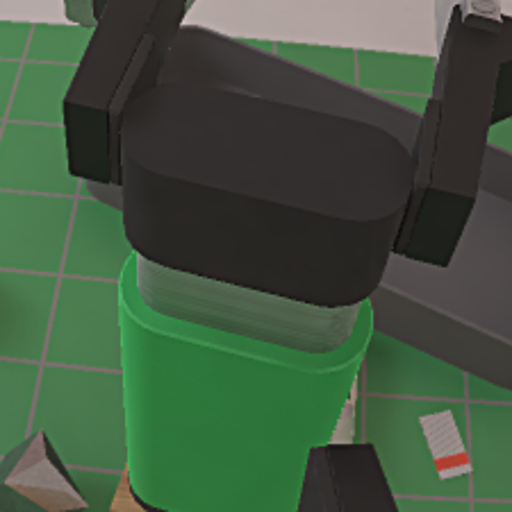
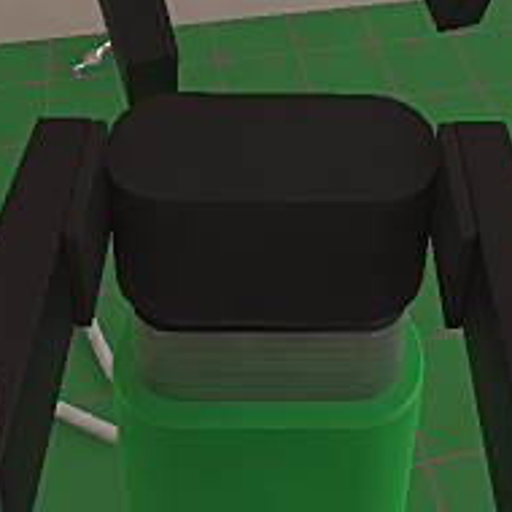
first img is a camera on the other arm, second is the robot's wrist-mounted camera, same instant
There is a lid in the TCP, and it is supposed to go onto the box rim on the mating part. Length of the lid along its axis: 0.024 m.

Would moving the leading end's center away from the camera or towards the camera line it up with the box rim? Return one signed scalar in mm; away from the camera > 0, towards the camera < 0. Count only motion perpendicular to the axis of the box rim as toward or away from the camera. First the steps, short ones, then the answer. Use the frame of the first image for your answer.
The first image: leading end at (254, 239), box rim at (253, 250)
The second image: leading end at (270, 260), box rim at (269, 283)
Let g be the gap along the axis, d the offset away from the first image's camera, and s the offset to the right in the first image
s ≈ -0.2 mm
In the first image it looks 1.8 mm out along the axis: 0.58 g + 0.81 d = 1.8
In the second image it looks 3.3 mm out along the axis: 0.61 g - 0.79 d - 0.1 s = 3.3
Solving: g = 4.3 mm, d = -0.8 mm
Answer: 0.8
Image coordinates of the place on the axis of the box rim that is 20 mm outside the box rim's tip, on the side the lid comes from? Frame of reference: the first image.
(263, 179)
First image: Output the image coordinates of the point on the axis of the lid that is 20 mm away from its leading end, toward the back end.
(264, 166)
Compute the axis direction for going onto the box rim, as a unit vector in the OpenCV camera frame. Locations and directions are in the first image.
[0.01, 0.62, 0.78]
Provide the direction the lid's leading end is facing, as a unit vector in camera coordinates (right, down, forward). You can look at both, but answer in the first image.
[0.01, 0.63, 0.78]
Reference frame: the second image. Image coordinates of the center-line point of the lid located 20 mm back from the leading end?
(272, 166)
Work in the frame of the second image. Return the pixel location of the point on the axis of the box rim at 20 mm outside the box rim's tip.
(271, 191)
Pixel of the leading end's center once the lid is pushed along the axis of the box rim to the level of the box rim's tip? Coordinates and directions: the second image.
(270, 279)
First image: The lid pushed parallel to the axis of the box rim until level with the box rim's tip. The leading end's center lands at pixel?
(252, 253)
